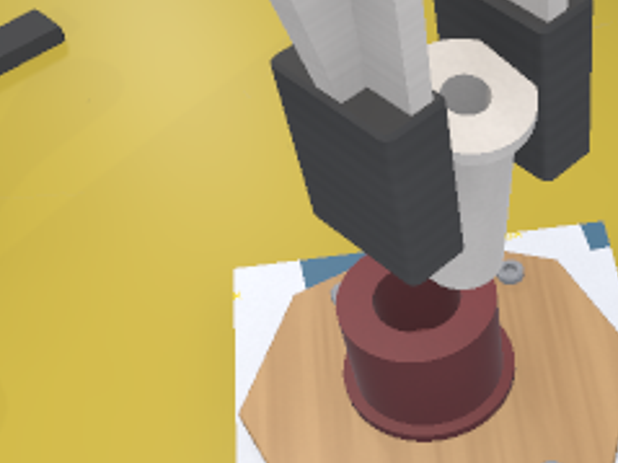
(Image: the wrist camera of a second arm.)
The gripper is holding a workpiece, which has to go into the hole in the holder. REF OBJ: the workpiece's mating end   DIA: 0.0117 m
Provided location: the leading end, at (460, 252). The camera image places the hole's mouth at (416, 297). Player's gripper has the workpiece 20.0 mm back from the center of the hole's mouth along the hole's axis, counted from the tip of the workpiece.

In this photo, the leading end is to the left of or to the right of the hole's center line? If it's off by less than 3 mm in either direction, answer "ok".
Right

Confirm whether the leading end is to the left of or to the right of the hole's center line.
Right

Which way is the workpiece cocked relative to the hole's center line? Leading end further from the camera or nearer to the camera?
Further

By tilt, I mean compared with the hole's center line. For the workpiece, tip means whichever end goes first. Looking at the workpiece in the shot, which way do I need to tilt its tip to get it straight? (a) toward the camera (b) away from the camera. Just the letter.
a

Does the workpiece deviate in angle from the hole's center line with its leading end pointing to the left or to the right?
Left

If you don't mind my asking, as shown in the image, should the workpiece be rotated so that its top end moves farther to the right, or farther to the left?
Its top end should move 5° farther to the left.

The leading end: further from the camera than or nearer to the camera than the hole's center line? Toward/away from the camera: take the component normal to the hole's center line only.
Nearer

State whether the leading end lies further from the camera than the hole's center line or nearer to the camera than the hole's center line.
Nearer

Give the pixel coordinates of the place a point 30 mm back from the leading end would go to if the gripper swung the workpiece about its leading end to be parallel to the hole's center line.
(437, 73)

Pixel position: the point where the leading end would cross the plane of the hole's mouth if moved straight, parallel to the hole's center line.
(472, 340)
